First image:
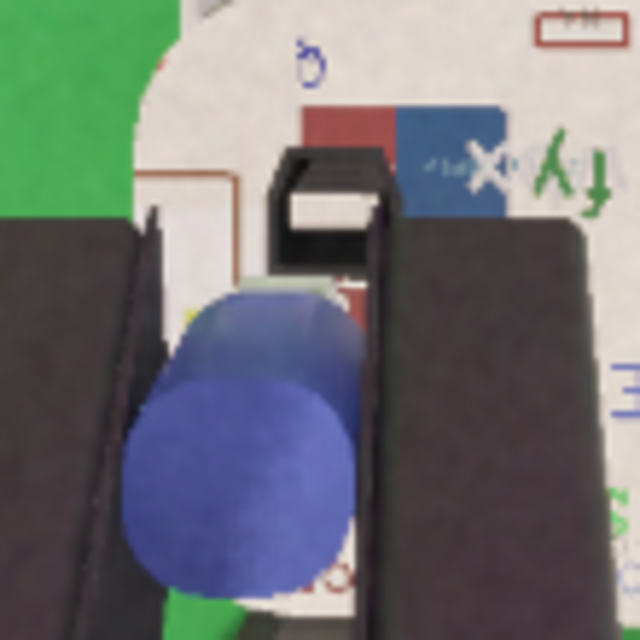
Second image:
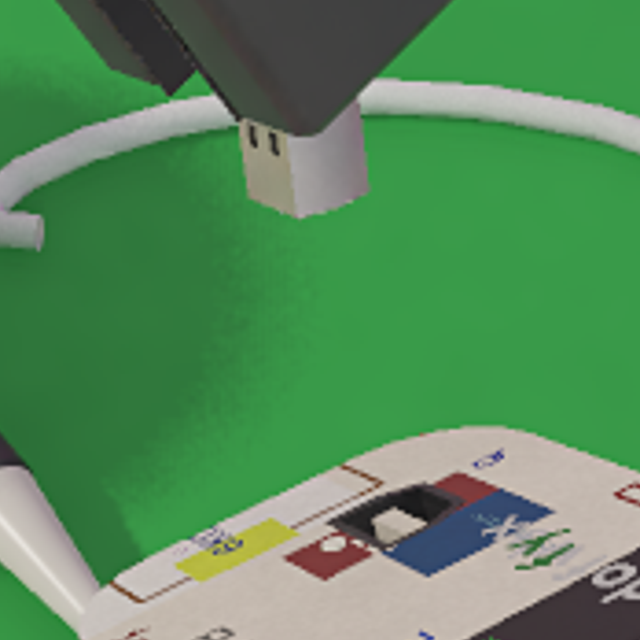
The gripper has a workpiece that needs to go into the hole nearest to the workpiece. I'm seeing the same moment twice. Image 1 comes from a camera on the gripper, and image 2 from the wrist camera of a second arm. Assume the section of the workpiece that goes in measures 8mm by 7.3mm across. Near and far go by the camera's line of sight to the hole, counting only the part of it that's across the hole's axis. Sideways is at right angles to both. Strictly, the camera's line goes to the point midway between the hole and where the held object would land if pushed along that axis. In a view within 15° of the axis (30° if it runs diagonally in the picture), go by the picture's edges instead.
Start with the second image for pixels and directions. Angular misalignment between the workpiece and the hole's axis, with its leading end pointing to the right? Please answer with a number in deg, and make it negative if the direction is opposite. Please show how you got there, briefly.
Leading end at (312, 199)
10 mm back along its center line: (297, 74)
If it were straight, that would be at (278, 77)
The difference has a component of 18.5 px to the right
At about 12.91 px/mm, that's 18.5 / 12.91 = 1.4 mm
Its tail end leans asin(1.4 / 10) = 8° that way, so its leading end points to the left
So: -8

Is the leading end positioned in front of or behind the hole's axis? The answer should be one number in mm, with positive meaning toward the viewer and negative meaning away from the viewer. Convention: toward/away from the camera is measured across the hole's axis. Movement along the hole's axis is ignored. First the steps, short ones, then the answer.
The second image: leading end at (312, 199), hole at (399, 513)
The first image: leading end at (286, 339), hole at (334, 212)
Let g be the gap along the axis, d the offset away from the second image's camera, and s the offset to the right in the second image
s ≈ 0.1 mm
In the second image it looks 25.8 mm out along the axis: 0.92 g + 0.4 d = 25.8
In the first image it looks 1.0 mm across the axis (right is positive): -1.0 d - 0.05 s = 1.0
Solving: g = 28.5 mm, d = -1.0 mm
So: 1.0

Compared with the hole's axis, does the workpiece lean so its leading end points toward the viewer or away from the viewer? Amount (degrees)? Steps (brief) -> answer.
If it were straight, the workpiece would be seen about 75° from end-on
It's seen about 73° from end-on
Its tail end leans 75 - 73 = 2° toward the viewer, so its leading end points away from the viewer
So: 2 deg away

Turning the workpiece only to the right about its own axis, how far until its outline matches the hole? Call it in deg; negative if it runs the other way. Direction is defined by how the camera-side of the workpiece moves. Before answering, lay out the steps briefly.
Across its leading end, its midline runs from (272, 210) to (352, 187)
Matched to the hole, that would run from (272, 210) to (352, 187)
So it's rolled about 0°
So: 0
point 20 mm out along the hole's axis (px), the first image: (292, 293)
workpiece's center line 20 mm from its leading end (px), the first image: (262, 412)
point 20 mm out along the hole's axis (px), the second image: (338, 295)
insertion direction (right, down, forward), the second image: [0.25, 0.89, 0.39]
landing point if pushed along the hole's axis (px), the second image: (402, 517)
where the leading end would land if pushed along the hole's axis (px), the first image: (346, 217)

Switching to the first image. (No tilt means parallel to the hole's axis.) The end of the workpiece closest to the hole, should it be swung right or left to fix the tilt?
It should be swung right.

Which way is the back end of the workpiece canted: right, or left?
It's canted right.
